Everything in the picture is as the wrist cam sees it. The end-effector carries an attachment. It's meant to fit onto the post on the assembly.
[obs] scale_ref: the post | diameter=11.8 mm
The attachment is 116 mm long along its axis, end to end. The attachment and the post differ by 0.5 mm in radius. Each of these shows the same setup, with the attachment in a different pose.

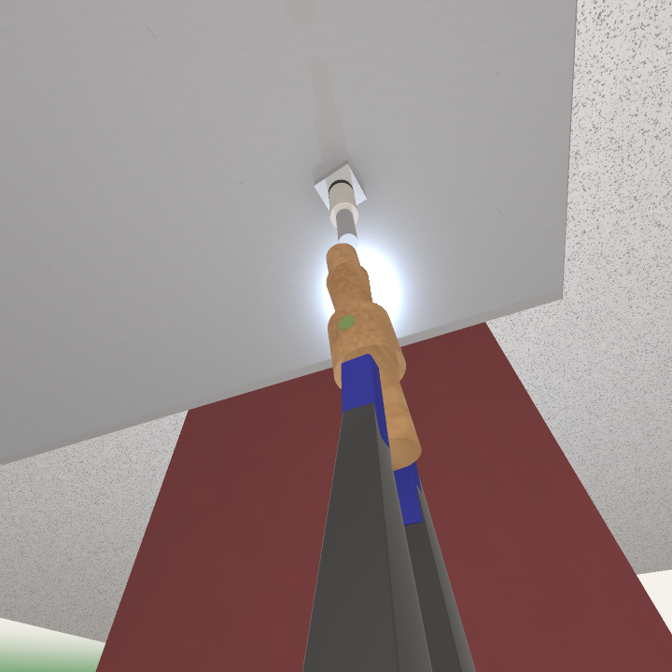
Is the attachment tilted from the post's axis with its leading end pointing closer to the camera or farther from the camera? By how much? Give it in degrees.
1 degree closer

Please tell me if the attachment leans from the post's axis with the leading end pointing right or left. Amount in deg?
4 degrees left
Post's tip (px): (348, 242)
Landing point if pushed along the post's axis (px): (339, 234)
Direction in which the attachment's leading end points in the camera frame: [-0.11, -0.64, 0.76]

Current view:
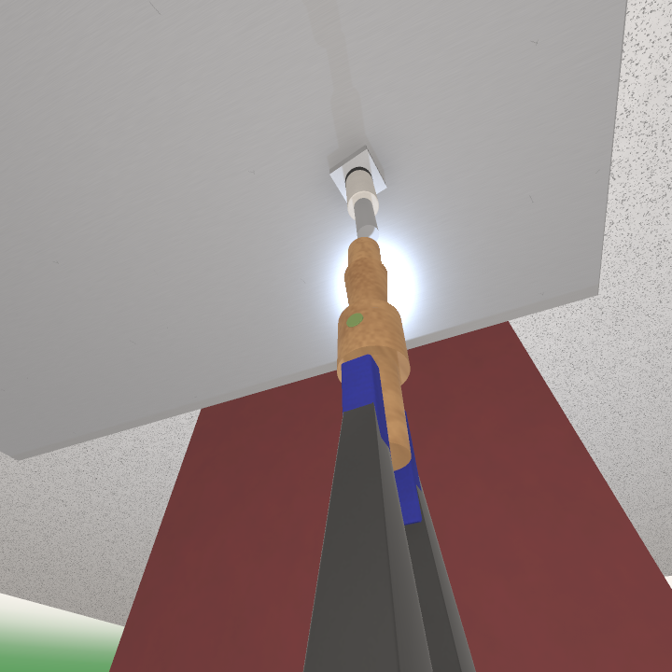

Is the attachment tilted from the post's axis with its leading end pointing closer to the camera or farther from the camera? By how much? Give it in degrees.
1 degree closer

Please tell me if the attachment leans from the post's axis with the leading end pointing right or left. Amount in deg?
2 degrees right
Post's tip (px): (368, 235)
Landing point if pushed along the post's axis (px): (362, 241)
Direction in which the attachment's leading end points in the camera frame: [0.02, -0.67, 0.74]

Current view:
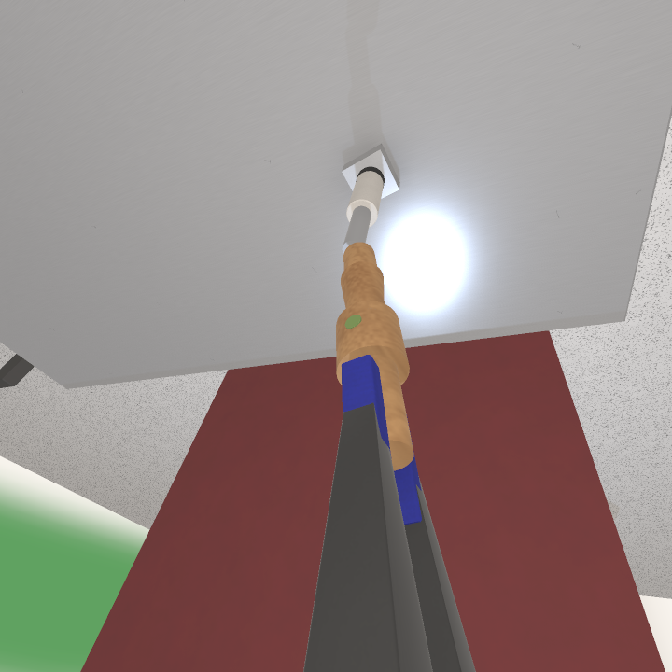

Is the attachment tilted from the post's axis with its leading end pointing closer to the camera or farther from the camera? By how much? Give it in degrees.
7 degrees farther

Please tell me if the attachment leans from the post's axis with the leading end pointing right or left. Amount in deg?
9 degrees left
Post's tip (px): (352, 250)
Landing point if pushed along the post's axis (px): (360, 248)
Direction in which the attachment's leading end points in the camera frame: [-0.01, -0.65, 0.76]

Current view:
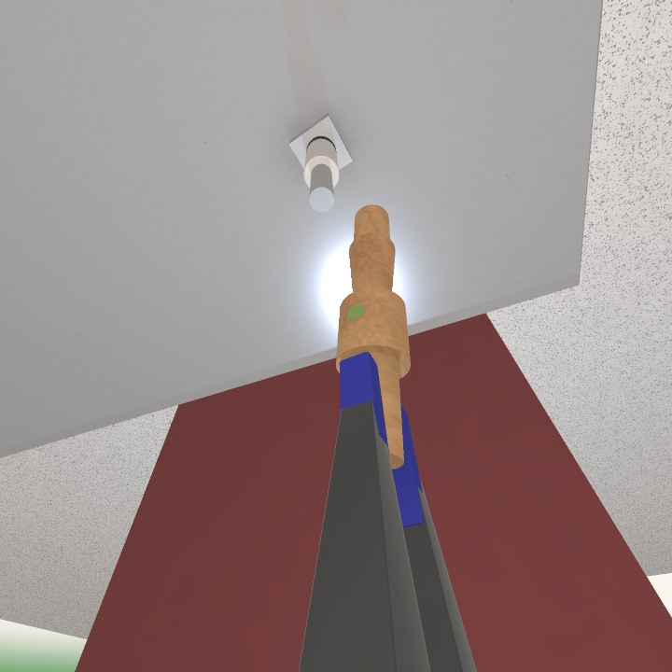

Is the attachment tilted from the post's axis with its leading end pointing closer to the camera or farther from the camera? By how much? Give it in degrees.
12 degrees closer

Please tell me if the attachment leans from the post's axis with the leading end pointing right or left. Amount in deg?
7 degrees right
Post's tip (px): (321, 200)
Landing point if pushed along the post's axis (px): (371, 217)
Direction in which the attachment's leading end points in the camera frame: [0.06, -0.80, 0.60]

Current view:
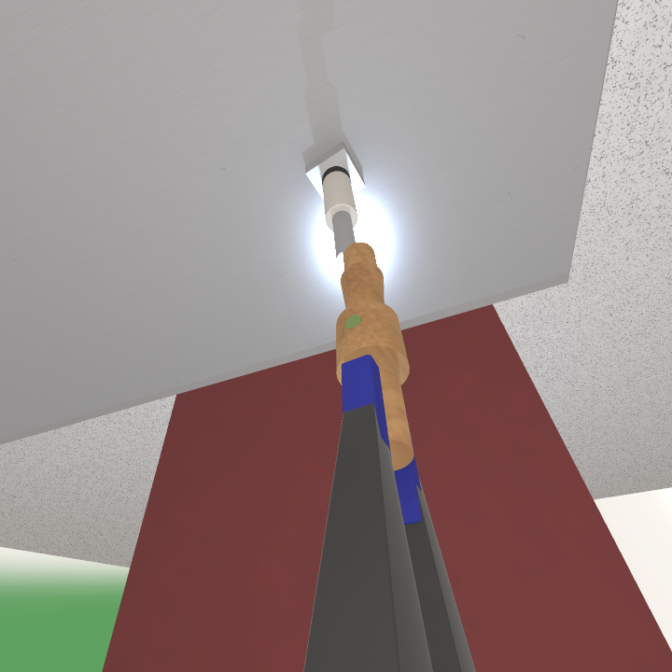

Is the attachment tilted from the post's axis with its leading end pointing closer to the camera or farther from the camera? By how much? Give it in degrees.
9 degrees farther

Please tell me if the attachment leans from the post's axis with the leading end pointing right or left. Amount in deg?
2 degrees right
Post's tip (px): (347, 259)
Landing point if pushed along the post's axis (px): (358, 254)
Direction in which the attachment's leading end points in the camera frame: [-0.01, -0.65, 0.76]

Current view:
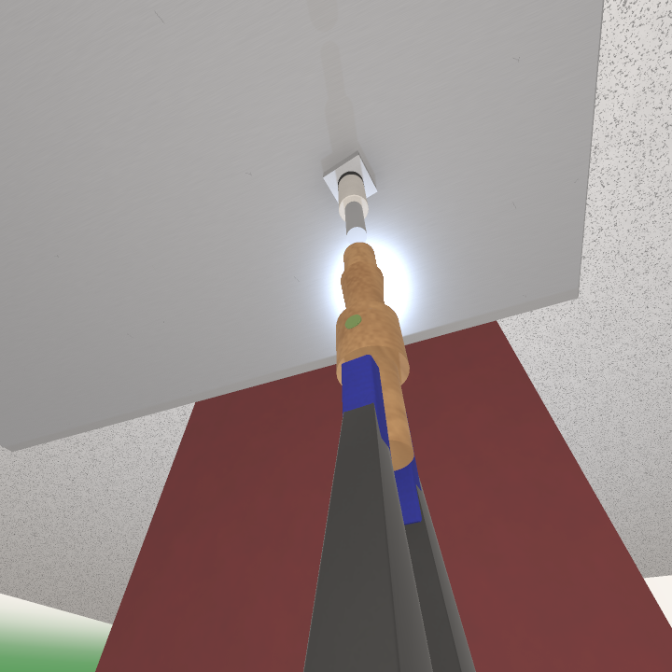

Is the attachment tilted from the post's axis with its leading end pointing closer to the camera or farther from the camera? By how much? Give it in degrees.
0 degrees

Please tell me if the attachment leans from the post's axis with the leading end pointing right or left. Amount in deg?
0 degrees
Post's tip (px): (356, 236)
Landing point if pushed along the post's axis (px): (356, 236)
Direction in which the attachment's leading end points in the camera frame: [-0.01, -0.65, 0.76]

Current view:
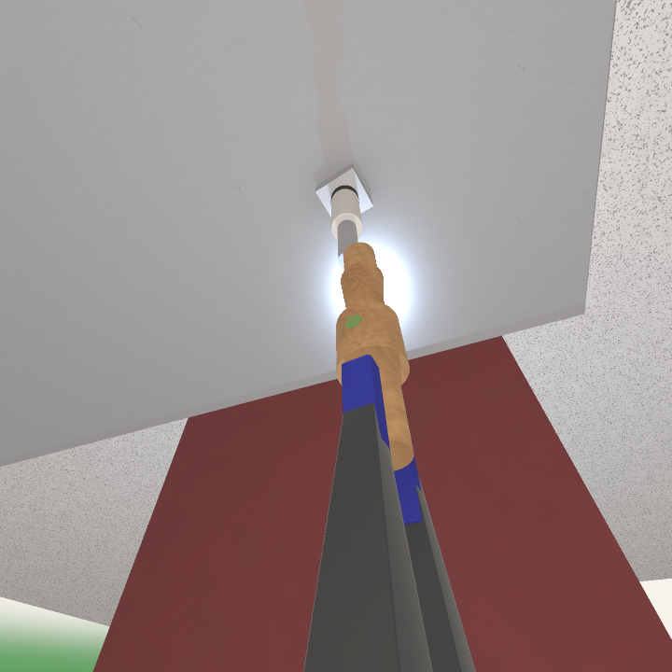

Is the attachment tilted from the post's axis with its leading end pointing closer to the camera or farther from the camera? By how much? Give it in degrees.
0 degrees

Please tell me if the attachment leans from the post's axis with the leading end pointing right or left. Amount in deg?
0 degrees
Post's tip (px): (349, 260)
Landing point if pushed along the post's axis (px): (359, 256)
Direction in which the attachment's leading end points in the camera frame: [-0.01, -0.65, 0.76]

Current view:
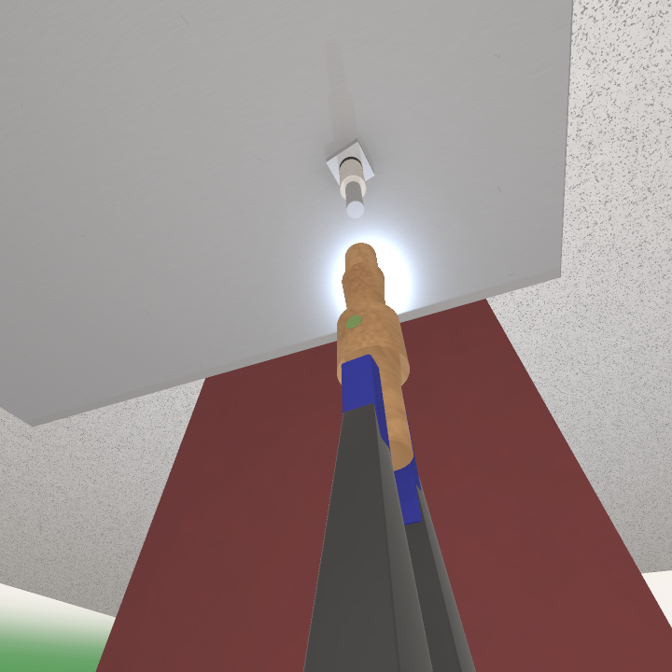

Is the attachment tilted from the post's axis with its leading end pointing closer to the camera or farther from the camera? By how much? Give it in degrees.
0 degrees

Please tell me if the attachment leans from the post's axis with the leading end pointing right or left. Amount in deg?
0 degrees
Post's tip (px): (355, 209)
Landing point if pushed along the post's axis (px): (355, 209)
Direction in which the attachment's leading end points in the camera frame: [0.00, -0.65, 0.76]
